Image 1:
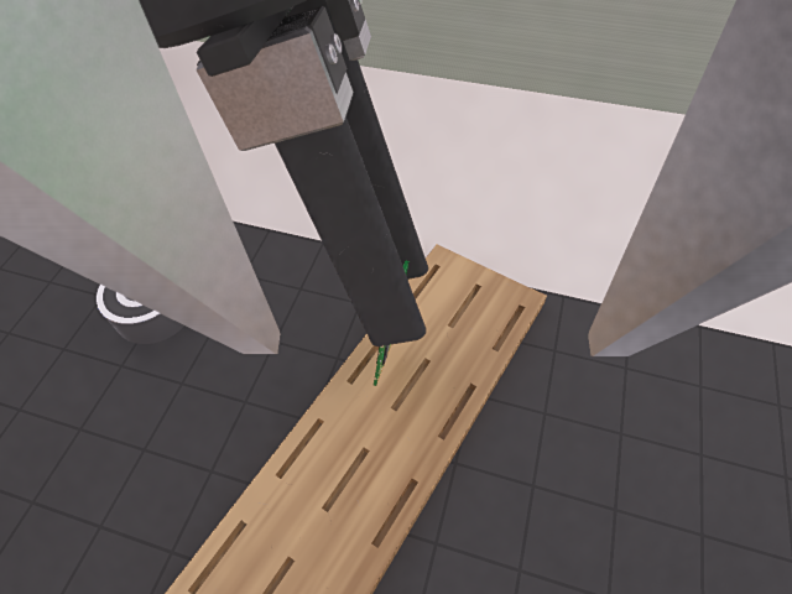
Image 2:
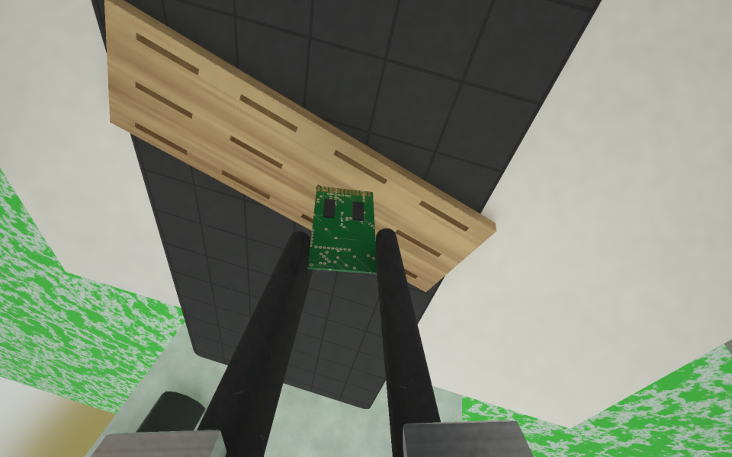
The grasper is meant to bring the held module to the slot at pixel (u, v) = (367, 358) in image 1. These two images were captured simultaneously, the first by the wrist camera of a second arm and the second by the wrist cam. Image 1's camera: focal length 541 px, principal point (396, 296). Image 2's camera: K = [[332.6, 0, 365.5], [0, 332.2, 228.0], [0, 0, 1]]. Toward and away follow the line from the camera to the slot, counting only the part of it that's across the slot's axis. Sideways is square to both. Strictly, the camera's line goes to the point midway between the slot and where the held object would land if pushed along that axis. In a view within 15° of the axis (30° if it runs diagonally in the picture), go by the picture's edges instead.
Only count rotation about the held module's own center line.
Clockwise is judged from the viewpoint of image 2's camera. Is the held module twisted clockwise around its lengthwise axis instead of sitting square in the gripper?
yes
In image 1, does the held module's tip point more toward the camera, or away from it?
away
